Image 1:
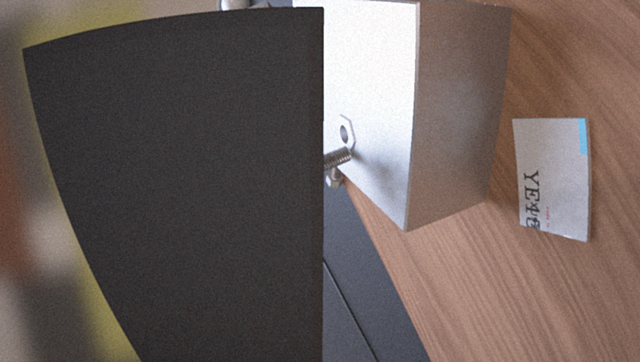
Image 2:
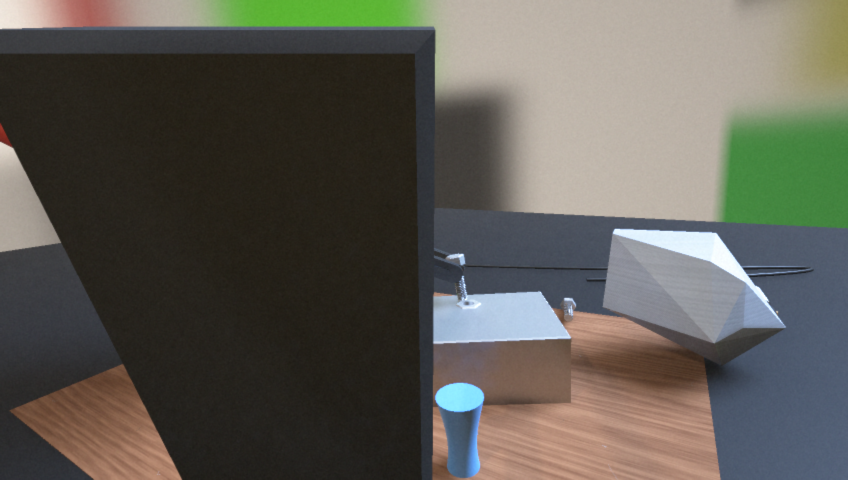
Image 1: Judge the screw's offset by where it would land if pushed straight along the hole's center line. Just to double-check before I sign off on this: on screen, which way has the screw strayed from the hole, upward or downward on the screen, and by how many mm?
Downward, 6.5 mm
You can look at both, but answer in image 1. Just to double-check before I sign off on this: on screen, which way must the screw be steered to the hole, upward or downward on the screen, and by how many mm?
Upward, 6.5 mm
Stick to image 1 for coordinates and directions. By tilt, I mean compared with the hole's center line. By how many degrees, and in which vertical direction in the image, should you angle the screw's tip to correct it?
7° down
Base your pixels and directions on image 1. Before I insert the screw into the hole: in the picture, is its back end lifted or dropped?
Dropped
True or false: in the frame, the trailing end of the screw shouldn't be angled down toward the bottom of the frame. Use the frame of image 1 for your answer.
True
